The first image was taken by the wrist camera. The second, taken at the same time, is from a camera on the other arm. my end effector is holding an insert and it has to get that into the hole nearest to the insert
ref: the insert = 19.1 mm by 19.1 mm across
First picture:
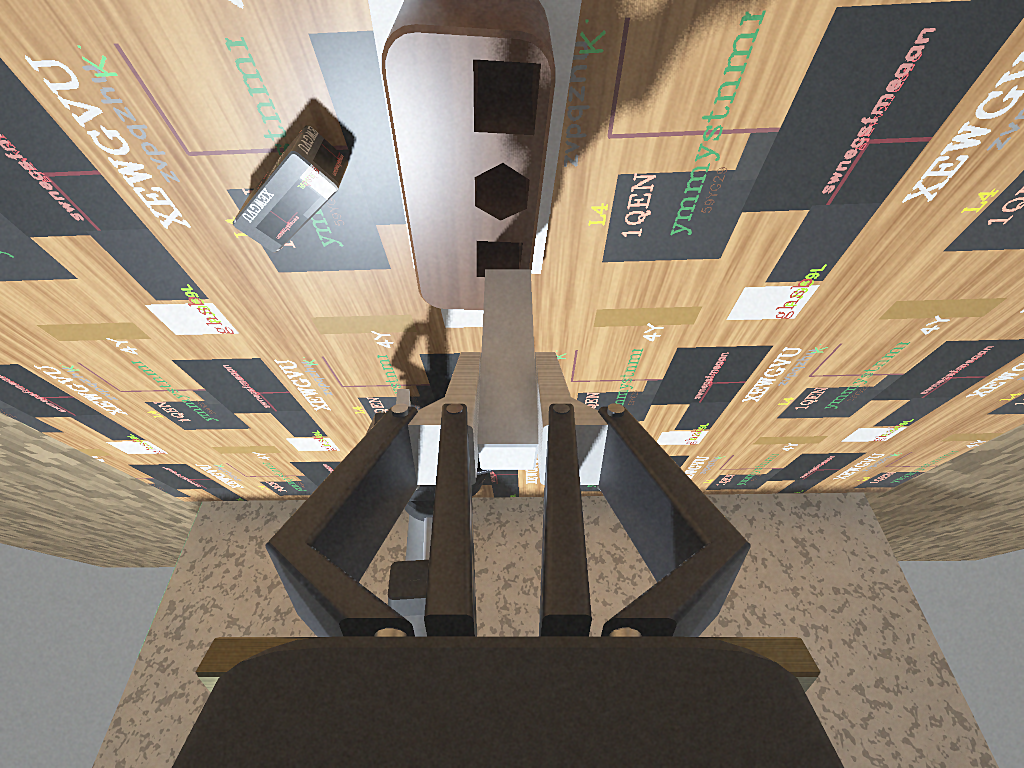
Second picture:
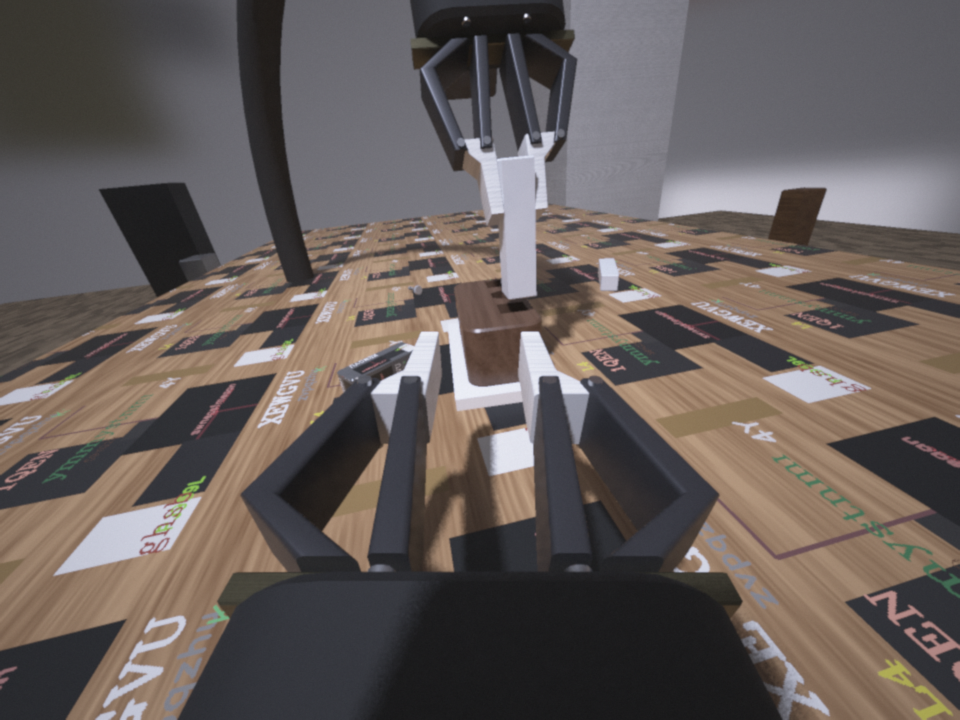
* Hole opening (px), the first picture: (498, 260)
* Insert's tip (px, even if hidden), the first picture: (507, 285)
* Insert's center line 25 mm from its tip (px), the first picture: (507, 327)
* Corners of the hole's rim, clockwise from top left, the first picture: (476, 240), (522, 242), (519, 278), (476, 276)
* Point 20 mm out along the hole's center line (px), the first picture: (498, 292)
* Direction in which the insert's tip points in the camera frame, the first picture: [0.00, -0.83, 0.56]
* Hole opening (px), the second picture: (512, 307)
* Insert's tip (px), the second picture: (518, 294)
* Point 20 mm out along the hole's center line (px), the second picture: (510, 280)
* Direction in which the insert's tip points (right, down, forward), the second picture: [0.09, 0.88, 0.47]
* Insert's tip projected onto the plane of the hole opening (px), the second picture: (519, 308)
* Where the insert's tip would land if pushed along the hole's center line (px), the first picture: (507, 268)

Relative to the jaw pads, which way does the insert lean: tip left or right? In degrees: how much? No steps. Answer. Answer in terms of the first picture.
0°

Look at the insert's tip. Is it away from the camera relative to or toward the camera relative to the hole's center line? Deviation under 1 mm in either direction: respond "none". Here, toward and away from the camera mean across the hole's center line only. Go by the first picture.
Away

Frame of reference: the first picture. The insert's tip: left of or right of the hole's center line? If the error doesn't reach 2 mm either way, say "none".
Right

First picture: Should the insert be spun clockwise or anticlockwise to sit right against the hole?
clockwise

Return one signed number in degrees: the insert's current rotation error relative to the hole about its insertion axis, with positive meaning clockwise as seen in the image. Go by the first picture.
-3
